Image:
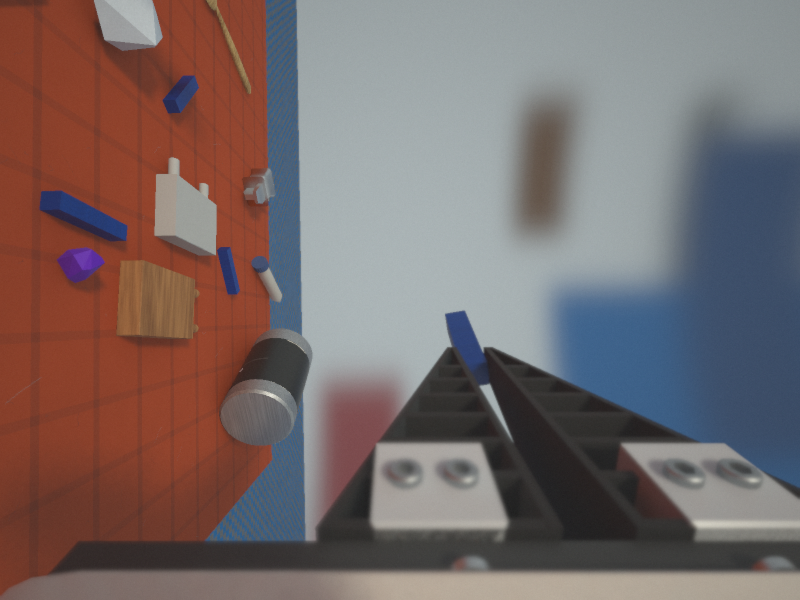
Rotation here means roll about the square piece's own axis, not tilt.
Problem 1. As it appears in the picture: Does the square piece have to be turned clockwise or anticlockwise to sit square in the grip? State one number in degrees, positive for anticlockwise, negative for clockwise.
-10
